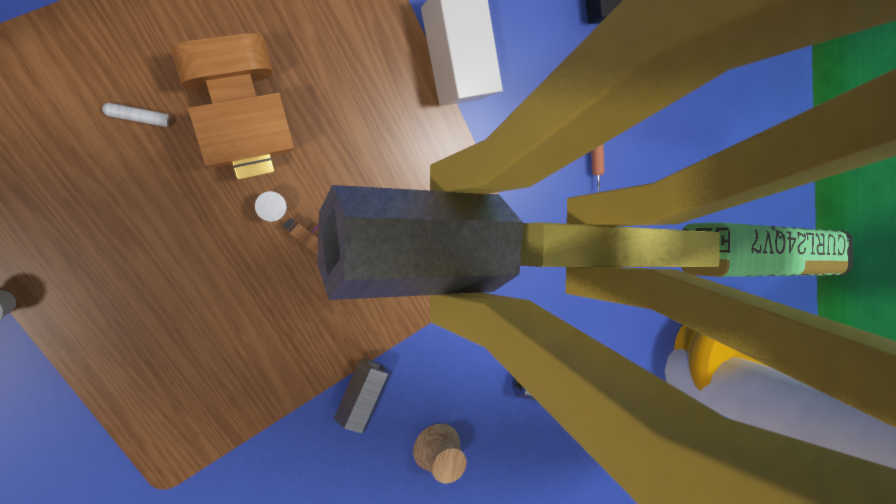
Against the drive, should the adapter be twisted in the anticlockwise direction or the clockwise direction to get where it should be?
clockwise
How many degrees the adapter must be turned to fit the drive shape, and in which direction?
24° clockwise
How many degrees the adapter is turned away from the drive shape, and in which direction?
24° counterclockwise
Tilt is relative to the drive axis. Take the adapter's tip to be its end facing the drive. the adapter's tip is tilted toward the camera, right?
yes
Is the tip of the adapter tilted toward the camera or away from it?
toward
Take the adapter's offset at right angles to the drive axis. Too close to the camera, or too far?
Too far.
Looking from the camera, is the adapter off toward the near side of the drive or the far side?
Far side
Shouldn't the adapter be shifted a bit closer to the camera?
Yes
